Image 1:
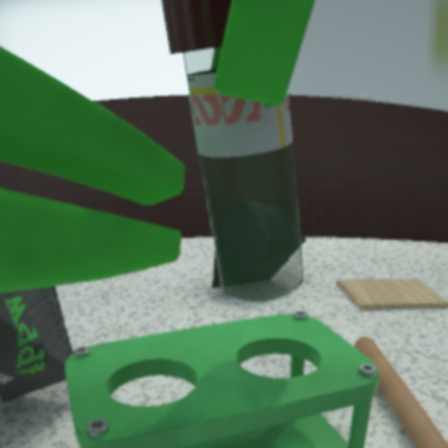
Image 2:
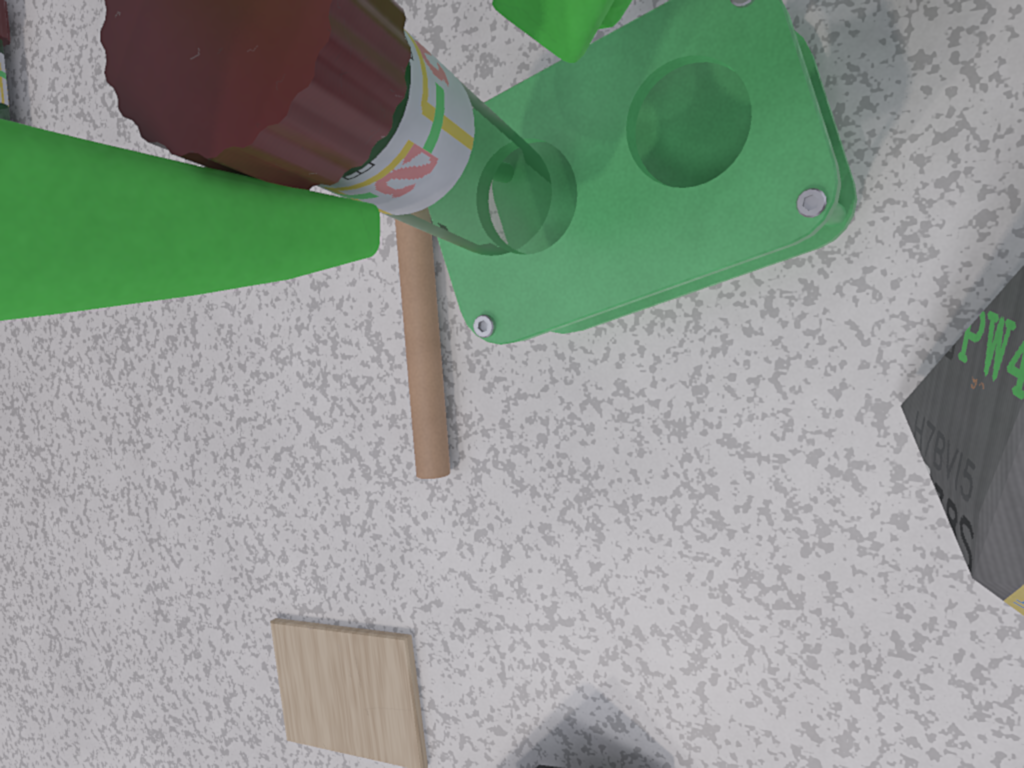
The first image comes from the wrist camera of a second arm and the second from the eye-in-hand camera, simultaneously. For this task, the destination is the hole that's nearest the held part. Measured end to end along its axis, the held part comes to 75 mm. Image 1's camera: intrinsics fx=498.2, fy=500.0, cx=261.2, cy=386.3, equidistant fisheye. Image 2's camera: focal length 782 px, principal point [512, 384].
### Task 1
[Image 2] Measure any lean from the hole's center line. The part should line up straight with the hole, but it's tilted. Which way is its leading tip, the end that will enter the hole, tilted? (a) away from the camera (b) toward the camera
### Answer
a

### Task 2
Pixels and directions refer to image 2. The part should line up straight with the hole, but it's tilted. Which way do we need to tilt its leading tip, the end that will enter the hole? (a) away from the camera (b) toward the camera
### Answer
b

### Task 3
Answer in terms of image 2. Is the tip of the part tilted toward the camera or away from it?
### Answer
away

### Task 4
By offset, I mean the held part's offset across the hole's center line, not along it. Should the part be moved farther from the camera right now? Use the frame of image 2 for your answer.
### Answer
Yes

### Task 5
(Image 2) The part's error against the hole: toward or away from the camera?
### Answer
Toward

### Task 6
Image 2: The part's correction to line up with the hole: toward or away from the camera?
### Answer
Away

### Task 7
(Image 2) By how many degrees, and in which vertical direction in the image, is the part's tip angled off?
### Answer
9.5° down

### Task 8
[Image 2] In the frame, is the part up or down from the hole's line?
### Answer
It's down from the line in the frame.

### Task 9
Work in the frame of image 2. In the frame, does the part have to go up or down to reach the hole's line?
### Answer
It has to go up in the frame.
